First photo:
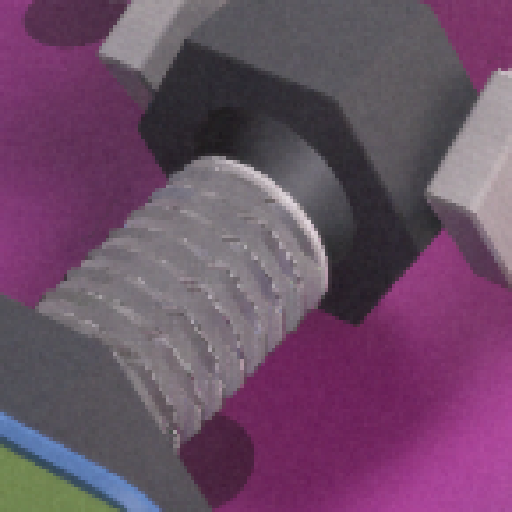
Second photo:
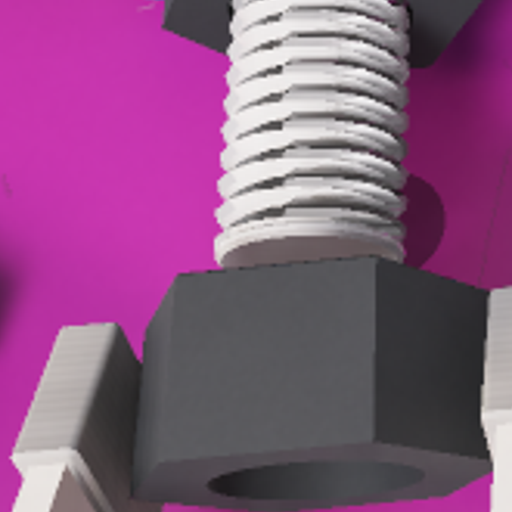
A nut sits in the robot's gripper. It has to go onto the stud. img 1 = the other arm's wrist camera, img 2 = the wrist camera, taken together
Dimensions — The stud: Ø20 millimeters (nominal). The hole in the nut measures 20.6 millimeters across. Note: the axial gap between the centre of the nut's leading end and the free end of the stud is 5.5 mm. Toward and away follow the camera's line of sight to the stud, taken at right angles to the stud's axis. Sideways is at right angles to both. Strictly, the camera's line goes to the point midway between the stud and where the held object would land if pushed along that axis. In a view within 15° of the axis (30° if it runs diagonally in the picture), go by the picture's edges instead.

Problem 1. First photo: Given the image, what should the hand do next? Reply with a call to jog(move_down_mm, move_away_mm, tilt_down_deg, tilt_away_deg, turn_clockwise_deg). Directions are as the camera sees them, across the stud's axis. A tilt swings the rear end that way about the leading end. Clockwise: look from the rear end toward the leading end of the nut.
jog(1.9, -0.4, 1, 0, 0)
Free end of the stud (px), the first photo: (254, 232)
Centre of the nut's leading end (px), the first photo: (272, 188)
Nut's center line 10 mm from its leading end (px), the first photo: (328, 132)
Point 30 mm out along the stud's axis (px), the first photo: (418, 69)
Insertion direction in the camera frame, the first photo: [-0.52, 0.52, -0.67]
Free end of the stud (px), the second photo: (311, 263)
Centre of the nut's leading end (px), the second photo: (324, 310)
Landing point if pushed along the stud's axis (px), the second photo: (326, 259)
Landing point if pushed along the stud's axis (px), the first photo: (240, 220)
